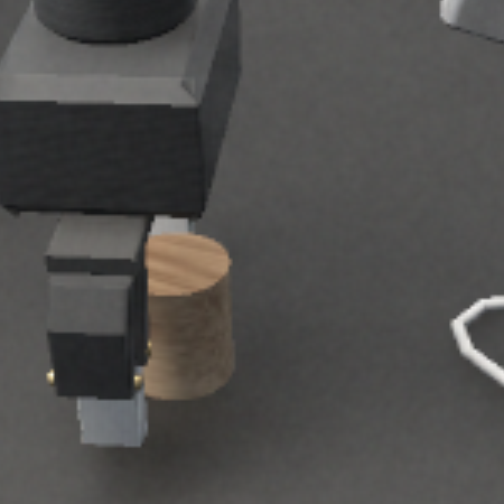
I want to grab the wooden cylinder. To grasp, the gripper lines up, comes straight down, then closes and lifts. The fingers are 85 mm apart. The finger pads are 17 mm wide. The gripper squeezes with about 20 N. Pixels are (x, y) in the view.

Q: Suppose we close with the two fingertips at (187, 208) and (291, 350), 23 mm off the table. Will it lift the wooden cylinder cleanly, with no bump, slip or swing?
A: No.
